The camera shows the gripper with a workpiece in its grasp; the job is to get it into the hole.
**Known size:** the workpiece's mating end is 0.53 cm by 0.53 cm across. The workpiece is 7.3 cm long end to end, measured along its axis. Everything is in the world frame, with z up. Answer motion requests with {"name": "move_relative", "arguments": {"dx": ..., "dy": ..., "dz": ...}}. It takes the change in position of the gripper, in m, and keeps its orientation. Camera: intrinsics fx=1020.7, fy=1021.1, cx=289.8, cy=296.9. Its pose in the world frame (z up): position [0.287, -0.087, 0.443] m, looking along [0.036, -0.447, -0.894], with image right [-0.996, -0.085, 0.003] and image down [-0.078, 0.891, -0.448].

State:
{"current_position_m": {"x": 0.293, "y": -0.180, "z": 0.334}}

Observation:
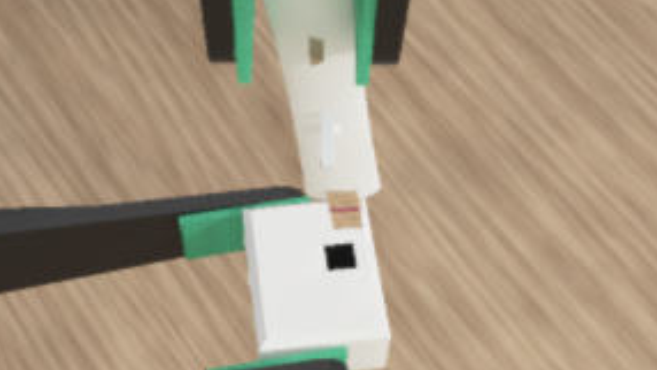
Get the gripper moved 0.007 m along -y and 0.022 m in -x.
{"name": "move_relative", "arguments": {"dx": -0.022, "dy": -0.007, "dz": 0.000}}

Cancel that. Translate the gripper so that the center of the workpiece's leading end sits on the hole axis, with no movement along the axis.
{"name": "move_relative", "arguments": {"dx": 0.001, "dy": -0.004, "dz": 0.000}}
